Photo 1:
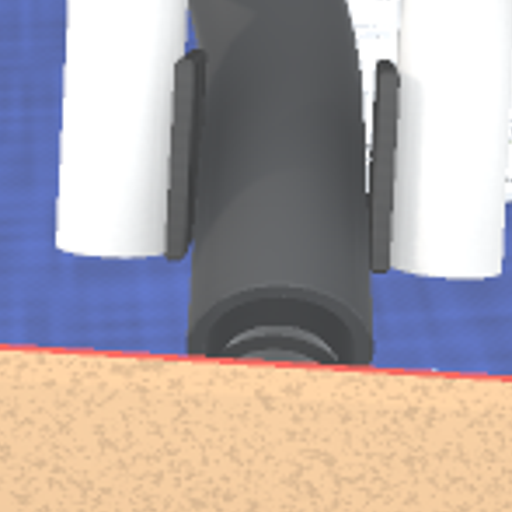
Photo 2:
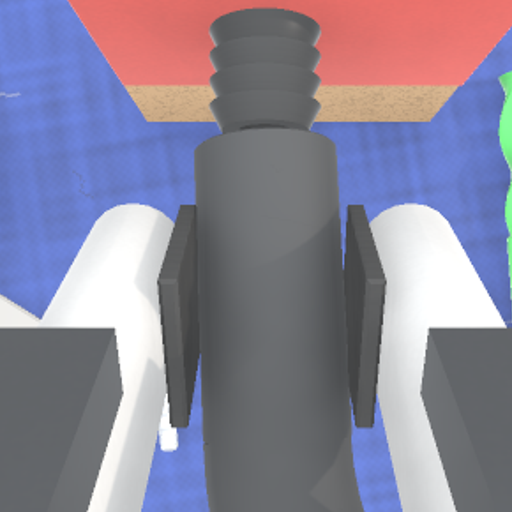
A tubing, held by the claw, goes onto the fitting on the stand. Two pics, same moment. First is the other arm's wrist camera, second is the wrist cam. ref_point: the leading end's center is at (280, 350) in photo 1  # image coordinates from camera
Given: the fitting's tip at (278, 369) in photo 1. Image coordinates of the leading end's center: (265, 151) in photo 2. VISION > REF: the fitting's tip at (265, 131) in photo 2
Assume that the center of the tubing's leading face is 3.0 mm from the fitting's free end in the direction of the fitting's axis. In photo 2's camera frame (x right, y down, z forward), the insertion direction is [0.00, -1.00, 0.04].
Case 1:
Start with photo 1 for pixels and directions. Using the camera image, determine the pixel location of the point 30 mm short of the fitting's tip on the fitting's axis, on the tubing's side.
(291, 200)
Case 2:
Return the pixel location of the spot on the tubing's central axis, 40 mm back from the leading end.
(283, 119)
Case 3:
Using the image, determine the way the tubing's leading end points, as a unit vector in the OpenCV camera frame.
[-0.01, 0.60, -0.80]
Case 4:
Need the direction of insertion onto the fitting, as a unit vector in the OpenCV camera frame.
[-0.05, 0.53, -0.84]
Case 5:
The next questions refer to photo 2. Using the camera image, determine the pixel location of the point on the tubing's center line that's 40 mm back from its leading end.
(276, 419)
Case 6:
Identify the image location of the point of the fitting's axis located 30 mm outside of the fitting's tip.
(264, 329)
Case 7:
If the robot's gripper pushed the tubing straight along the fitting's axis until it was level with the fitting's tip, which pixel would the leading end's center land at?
(265, 131)
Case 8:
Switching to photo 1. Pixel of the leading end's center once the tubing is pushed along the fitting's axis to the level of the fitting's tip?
(278, 369)
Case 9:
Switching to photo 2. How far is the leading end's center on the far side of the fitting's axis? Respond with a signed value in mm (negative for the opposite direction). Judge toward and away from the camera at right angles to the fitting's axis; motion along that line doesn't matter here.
0.0
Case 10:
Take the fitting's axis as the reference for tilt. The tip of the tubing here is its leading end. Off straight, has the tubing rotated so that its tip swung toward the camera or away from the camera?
Away from the camera
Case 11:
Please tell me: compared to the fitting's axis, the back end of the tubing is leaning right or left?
Right
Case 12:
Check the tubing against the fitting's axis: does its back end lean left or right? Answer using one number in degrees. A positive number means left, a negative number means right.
-2
